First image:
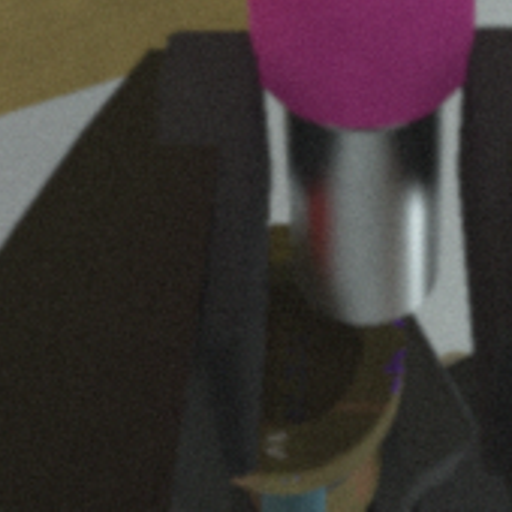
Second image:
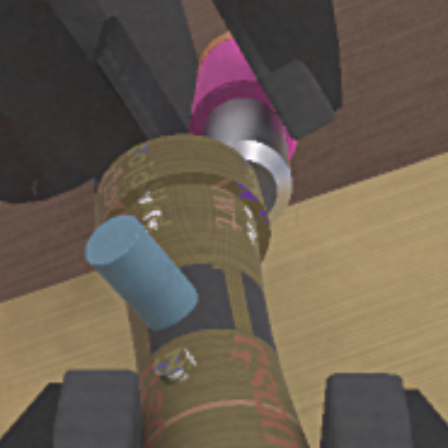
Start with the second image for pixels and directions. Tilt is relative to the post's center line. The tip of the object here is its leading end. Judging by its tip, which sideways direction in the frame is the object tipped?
Left
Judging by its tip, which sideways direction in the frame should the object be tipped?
Right
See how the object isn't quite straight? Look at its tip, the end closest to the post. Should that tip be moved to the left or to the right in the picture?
Right
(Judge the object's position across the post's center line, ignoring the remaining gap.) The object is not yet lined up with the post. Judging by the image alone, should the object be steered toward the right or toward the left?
Toward the right
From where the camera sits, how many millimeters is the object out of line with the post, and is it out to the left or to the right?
8.5 mm, to the left
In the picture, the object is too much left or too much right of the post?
Too much left
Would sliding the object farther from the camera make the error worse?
Yes
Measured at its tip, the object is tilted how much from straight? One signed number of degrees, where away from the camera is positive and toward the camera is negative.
-17°
